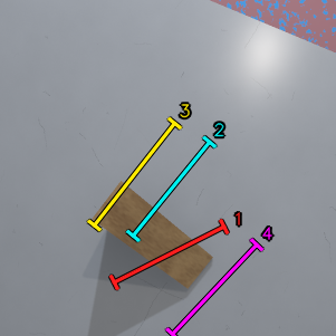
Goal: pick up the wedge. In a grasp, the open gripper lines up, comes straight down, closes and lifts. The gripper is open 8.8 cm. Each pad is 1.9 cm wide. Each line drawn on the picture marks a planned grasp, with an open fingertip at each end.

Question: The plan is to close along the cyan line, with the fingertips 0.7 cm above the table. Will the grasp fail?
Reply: Yes.
